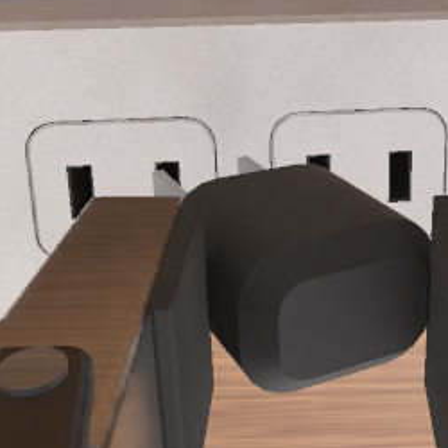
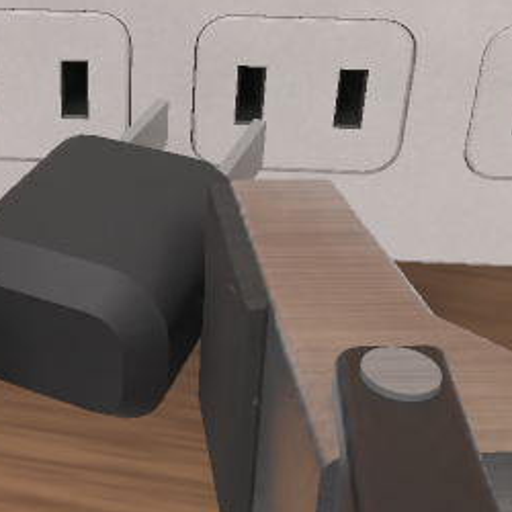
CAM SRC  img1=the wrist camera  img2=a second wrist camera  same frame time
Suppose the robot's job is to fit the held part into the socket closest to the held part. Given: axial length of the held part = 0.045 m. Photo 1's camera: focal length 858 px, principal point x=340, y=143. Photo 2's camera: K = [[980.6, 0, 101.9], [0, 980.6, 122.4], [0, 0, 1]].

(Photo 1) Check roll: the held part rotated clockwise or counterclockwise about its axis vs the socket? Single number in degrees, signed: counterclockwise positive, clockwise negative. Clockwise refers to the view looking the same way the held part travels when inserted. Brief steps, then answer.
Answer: Across its tip, its midline runs from x=152, y=191 to x=246, y=175
Matched to the socket, that would run from x=152, y=191 to x=246, y=175
So it's rolled about 0°
Answer: 0
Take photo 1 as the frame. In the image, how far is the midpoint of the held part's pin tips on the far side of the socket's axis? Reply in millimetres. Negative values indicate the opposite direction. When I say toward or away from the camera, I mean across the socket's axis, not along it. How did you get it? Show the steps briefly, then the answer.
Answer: Photo 1: tip at x=201, y=183, socket at x=125, y=190
Photo 2: tip at x=210, y=130, socket at x=300, y=97
Let g be the gap along the axis, d the offset away from photo 1's camera, and s the offset to the right in photo 1
s ≈ 10.5 mm
In photo 1 it looks -3.8 mm out along the axis: 0.36 g + 0.93 d - 0.1 s = -3.8
In photo 2 it looks 1.5 mm out along the axis: 0.45 g - 0.77 d - 0.45 s = 1.5
Solving: g = 5.3 mm, d = -5.0 mm
Answer: -5.0
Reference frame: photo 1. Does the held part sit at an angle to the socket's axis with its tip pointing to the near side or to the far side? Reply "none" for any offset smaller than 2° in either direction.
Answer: far side
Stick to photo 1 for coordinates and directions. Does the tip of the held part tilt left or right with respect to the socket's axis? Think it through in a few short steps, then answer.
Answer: Tip at x=201, y=183
30 mm back along its center line: x=291, y=261
If it were straight, that would be at x=195, y=275
The difference has a component of 93.3 px right
At about 8.84 px/mm, that's 93.3 / 8.84 = 10.6 mm
Its tail end leans asin(10.6 / 30) = 21° that way, so its tip points left
Answer: left
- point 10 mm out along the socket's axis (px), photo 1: x=117, y=215
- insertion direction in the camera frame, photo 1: [-0.13, -0.30, 0.95]
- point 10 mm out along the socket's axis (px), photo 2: x=308, y=134
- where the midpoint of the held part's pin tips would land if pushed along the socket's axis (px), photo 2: x=209, y=111
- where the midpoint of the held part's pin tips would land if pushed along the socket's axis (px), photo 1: x=201, y=171
